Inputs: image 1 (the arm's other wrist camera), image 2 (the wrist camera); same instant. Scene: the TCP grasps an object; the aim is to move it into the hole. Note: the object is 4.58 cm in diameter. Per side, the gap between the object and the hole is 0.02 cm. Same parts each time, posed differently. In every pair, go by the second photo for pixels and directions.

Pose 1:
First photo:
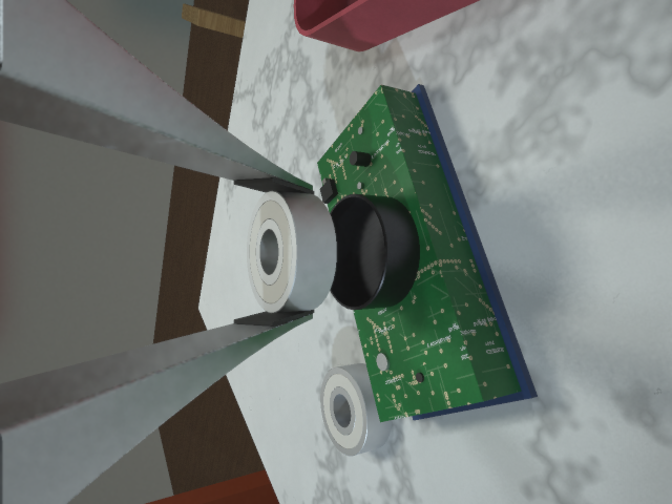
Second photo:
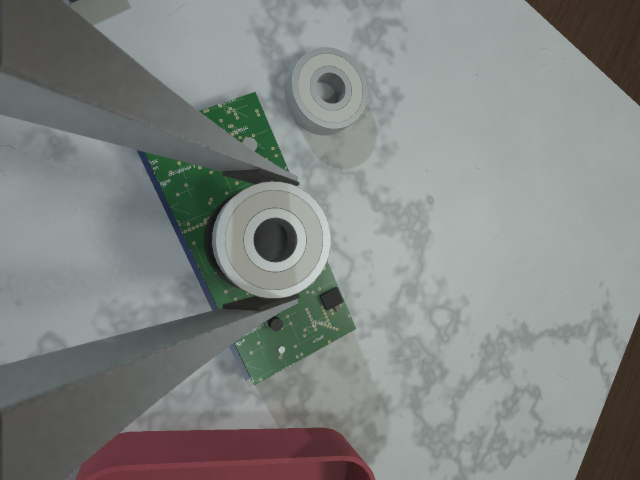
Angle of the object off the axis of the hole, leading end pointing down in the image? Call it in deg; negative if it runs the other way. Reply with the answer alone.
0
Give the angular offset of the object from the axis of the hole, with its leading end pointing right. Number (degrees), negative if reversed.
0
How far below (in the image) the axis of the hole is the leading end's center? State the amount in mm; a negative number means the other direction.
0.0
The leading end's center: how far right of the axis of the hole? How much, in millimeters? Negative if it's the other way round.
0.0
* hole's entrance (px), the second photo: [258, 240]
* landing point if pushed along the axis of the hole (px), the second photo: [258, 240]

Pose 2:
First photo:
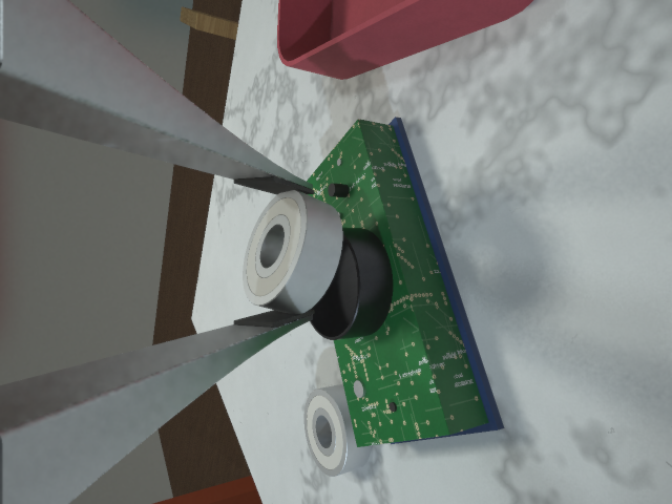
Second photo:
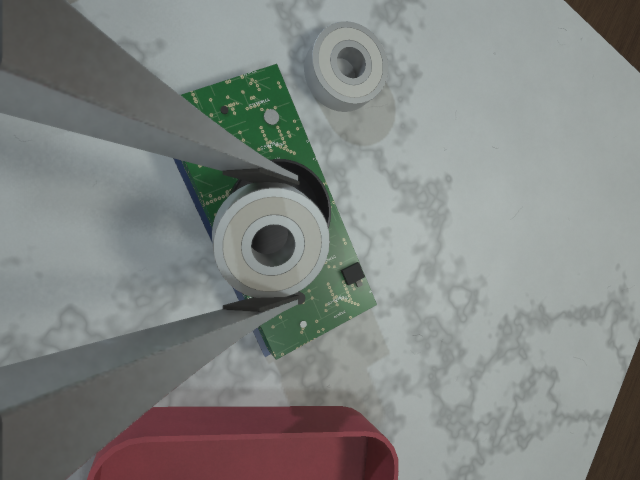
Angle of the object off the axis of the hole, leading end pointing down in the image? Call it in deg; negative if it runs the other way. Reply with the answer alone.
-17
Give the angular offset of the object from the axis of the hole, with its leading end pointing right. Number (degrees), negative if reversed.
2
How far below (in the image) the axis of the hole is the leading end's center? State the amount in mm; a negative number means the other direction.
11.3
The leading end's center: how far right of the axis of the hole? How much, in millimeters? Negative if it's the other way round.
-10.0
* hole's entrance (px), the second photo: [282, 210]
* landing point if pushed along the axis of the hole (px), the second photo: [260, 235]

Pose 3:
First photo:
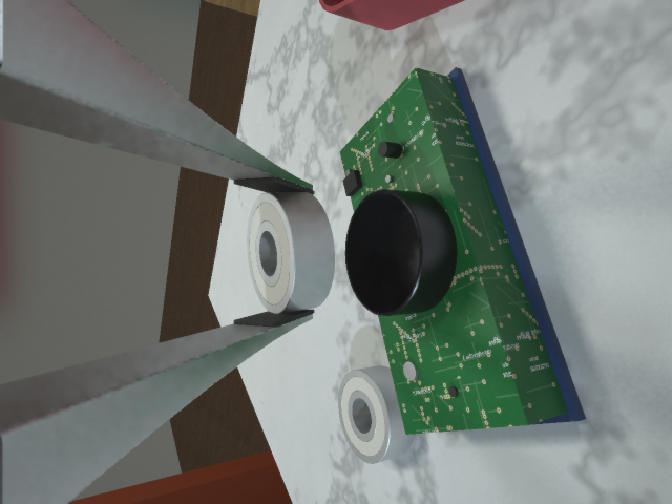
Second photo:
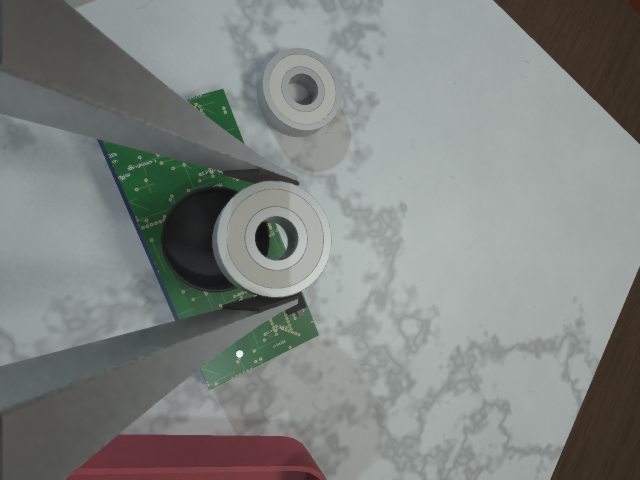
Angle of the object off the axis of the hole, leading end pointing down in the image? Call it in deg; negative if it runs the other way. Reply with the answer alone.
5
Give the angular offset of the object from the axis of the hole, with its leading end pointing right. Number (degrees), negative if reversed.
-1
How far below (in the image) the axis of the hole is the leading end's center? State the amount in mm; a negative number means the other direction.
1.1
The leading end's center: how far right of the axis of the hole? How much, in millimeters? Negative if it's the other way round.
18.5
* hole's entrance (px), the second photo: [217, 239]
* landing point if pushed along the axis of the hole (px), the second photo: [257, 241]

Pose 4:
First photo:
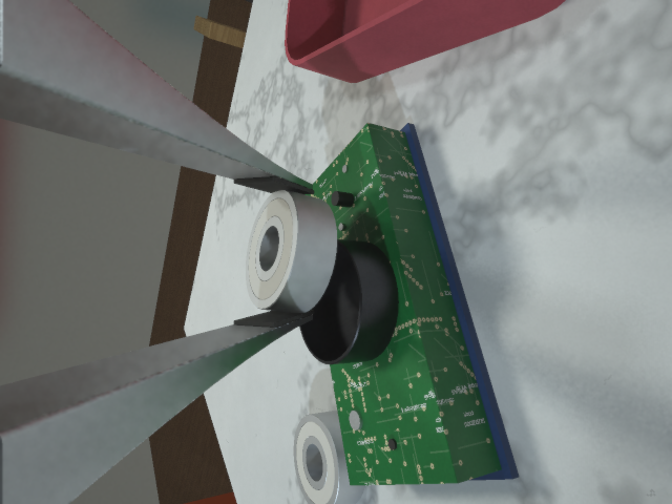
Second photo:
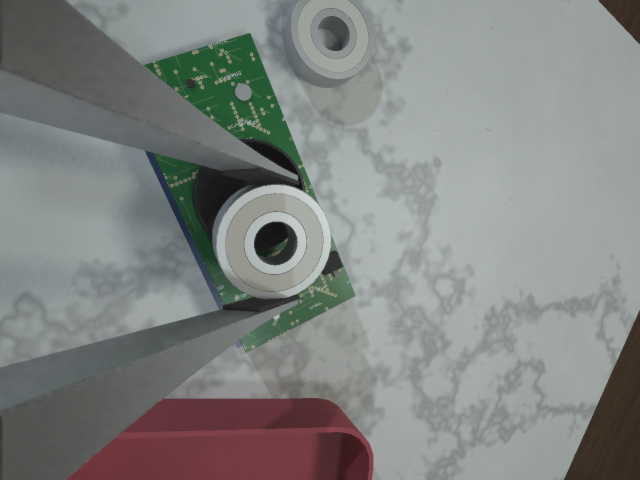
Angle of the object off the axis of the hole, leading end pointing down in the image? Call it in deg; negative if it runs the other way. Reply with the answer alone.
-7
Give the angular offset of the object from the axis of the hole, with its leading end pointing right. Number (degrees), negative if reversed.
0
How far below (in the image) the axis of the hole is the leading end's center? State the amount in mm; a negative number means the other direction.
17.5
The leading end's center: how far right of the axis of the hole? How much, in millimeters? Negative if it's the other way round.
5.4
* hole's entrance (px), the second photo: [252, 195]
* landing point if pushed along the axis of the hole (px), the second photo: [264, 236]

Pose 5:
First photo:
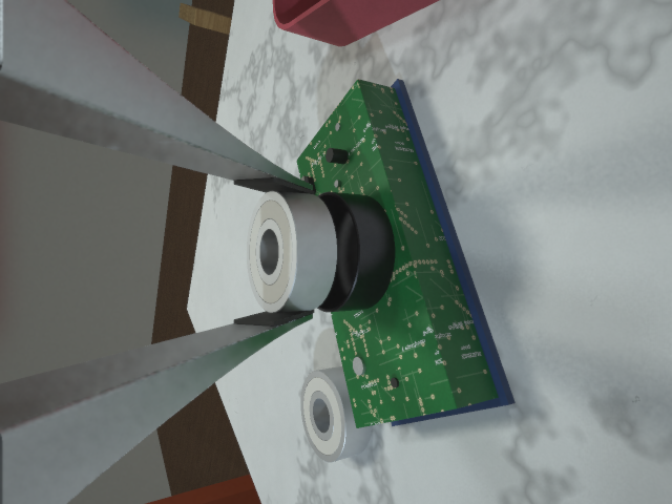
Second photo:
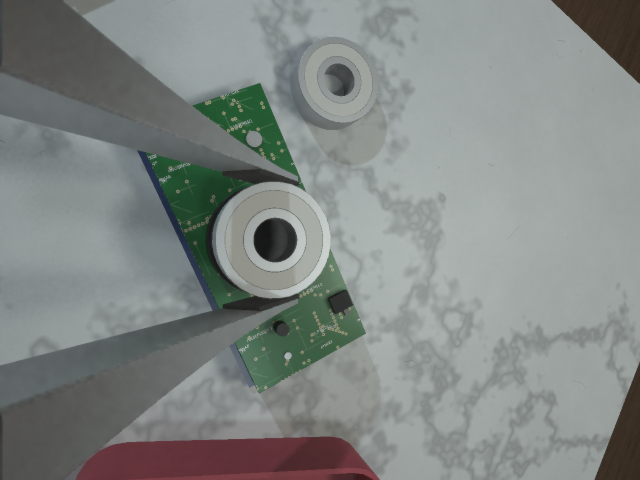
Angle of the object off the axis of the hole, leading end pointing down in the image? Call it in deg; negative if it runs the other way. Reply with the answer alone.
0
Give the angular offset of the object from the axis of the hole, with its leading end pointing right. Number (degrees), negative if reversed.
0
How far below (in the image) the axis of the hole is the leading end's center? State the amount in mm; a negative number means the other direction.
0.0
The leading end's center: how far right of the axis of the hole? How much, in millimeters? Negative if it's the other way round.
-0.1
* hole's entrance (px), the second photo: [264, 239]
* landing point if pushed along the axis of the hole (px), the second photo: [263, 239]
